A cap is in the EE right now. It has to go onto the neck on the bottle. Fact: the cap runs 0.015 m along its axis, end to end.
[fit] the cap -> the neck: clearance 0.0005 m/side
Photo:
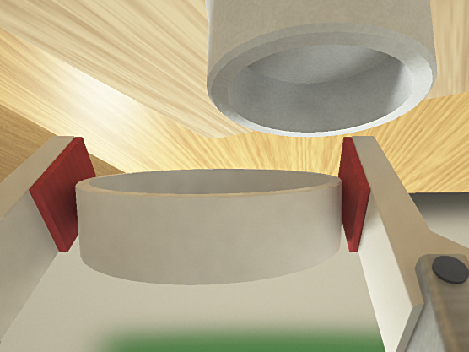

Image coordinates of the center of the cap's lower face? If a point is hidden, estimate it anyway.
(215, 177)
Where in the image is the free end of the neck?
(317, 99)
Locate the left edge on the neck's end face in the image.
(212, 98)
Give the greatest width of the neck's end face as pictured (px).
221
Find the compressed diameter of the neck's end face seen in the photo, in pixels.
103
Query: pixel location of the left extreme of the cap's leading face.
(91, 177)
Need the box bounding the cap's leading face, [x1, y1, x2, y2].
[76, 168, 342, 196]
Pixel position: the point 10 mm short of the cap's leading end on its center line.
(216, 218)
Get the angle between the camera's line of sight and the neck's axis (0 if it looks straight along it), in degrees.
64
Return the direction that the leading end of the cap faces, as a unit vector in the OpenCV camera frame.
[0.00, -0.99, -0.13]
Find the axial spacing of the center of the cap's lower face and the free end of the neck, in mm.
20
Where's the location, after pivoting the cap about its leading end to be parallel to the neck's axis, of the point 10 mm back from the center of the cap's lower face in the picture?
(214, 218)
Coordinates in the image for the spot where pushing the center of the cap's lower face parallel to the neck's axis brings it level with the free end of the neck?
(218, 103)
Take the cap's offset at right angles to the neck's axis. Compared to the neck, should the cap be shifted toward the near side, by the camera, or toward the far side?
Toward the near side, 2 mm.
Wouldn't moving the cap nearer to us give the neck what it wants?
Yes
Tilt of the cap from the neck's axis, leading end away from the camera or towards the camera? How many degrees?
20° towards
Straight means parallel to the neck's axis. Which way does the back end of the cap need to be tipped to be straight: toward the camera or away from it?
The back end needs to be tipped toward the camera.
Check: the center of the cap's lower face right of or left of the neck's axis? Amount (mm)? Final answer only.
25 mm left
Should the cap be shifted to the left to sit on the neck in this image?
No
